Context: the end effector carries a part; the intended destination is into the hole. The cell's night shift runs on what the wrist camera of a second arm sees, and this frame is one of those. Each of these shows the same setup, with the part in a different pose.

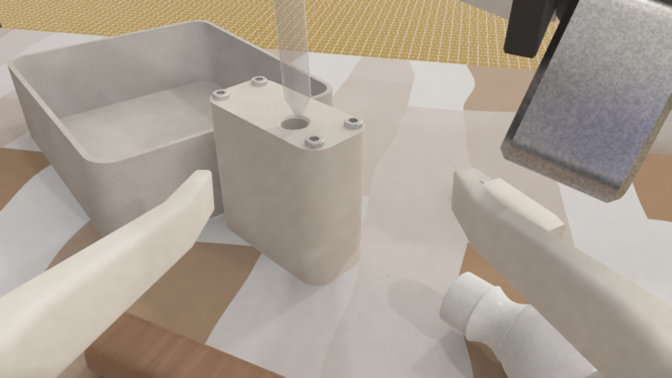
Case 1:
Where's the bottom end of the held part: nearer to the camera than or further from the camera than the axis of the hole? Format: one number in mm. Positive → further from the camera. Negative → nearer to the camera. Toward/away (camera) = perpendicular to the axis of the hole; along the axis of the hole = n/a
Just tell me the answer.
-1
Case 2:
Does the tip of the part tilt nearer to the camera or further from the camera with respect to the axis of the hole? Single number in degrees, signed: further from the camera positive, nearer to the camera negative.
+10
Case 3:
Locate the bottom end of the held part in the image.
(299, 115)
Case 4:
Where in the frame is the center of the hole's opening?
(294, 122)
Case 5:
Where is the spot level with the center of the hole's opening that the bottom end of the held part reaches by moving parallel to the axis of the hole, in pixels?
(299, 122)
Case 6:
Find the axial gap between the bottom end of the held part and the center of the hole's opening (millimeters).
3

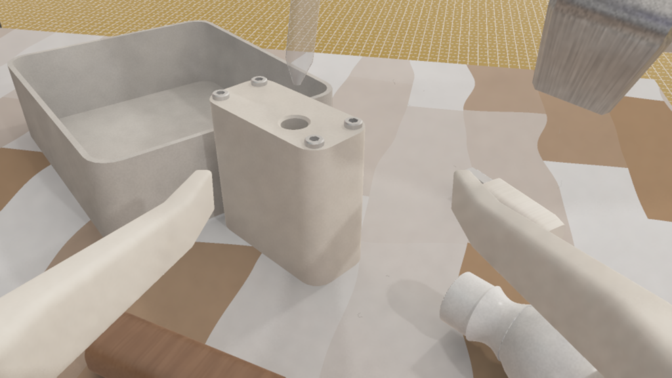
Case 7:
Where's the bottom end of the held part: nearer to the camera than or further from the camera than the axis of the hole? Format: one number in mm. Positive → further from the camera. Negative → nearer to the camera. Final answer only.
-2
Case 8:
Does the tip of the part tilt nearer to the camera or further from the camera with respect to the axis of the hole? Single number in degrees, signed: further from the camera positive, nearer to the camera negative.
-7
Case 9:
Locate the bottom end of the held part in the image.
(296, 84)
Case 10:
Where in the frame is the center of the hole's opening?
(294, 122)
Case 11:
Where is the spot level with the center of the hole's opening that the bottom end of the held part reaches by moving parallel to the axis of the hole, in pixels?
(298, 124)
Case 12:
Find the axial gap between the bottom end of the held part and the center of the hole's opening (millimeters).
16

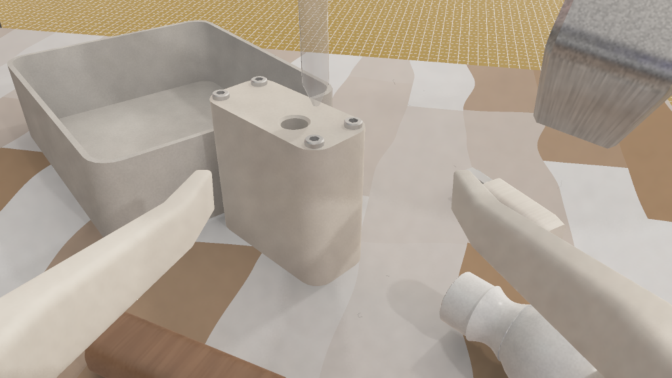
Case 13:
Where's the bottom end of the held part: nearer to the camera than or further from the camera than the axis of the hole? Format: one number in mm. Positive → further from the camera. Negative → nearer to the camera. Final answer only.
-1
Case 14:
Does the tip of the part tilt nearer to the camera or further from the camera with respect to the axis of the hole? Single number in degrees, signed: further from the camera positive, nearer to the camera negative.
+2
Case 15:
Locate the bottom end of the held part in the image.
(316, 104)
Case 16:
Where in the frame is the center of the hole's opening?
(294, 122)
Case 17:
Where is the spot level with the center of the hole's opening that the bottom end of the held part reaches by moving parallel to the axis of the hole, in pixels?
(316, 122)
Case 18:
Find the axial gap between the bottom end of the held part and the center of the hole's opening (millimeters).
7

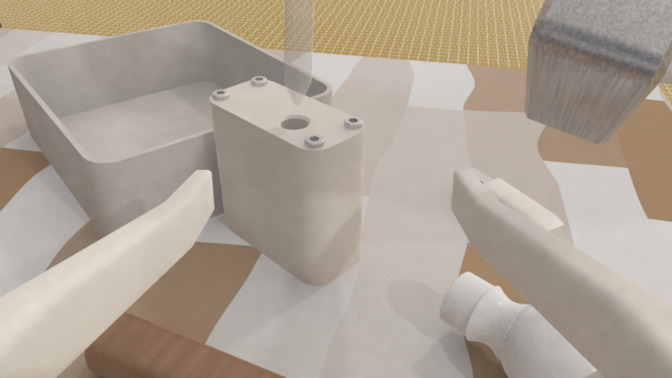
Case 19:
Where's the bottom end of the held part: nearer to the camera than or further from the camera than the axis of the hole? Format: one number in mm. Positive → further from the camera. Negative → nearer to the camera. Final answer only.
-1
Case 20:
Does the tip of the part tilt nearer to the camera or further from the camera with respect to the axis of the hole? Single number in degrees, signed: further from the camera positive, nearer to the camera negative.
0
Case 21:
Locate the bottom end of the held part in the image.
(297, 103)
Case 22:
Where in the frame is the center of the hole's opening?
(294, 122)
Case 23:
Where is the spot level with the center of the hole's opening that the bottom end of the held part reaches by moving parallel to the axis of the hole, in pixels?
(297, 123)
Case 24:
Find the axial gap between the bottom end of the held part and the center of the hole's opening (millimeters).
8

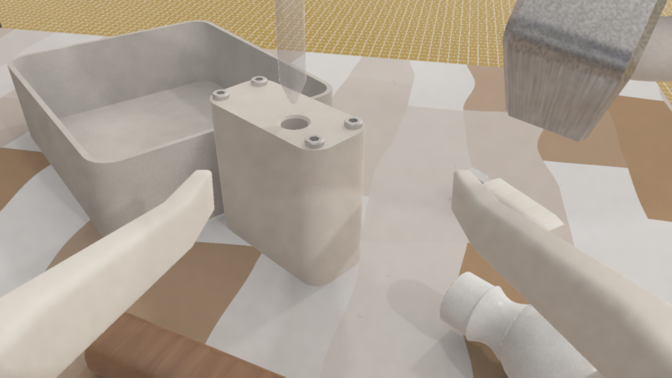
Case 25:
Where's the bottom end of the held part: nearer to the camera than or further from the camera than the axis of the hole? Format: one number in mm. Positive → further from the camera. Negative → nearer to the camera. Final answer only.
0
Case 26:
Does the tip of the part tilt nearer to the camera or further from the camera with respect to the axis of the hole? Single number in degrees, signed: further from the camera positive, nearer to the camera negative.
0
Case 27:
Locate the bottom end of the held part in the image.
(293, 102)
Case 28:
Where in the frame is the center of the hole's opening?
(294, 122)
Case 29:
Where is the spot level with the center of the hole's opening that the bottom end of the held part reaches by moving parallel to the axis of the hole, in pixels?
(294, 122)
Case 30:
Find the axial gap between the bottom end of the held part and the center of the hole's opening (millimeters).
8

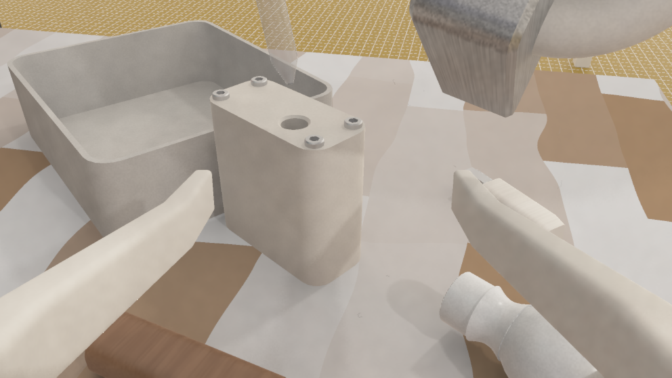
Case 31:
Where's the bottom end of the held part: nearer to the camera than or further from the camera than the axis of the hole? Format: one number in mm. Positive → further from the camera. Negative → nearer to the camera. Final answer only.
+1
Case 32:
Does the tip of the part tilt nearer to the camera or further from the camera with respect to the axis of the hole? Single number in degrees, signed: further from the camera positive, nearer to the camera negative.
-10
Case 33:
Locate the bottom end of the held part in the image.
(290, 83)
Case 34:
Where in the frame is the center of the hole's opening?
(294, 122)
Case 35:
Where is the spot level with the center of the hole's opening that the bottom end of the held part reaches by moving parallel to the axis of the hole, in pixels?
(291, 120)
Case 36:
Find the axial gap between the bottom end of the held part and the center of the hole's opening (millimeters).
14

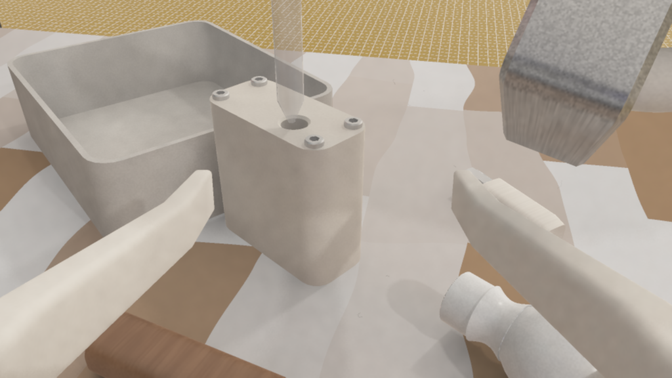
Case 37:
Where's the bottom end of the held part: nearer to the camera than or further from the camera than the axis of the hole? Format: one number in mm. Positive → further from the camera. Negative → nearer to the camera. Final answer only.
-4
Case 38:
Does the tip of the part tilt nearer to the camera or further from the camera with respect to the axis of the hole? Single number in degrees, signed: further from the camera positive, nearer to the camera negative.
0
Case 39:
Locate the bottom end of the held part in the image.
(291, 121)
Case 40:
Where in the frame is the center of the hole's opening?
(294, 122)
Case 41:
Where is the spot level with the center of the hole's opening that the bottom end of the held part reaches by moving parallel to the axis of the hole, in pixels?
(291, 127)
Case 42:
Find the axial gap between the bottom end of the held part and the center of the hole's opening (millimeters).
2

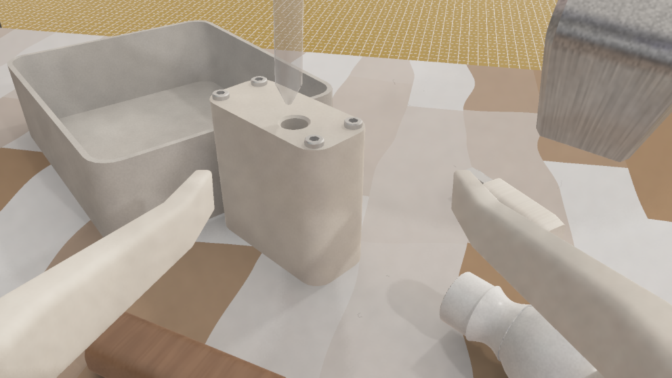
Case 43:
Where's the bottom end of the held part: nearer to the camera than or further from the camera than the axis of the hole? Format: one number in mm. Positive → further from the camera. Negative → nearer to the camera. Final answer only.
+1
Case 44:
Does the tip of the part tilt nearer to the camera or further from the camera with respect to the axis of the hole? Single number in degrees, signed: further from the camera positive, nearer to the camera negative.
+11
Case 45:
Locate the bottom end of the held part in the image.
(288, 102)
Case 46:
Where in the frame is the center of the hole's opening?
(294, 122)
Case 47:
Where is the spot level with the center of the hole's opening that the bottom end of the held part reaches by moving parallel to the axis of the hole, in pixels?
(289, 121)
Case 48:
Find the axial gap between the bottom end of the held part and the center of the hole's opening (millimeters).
7
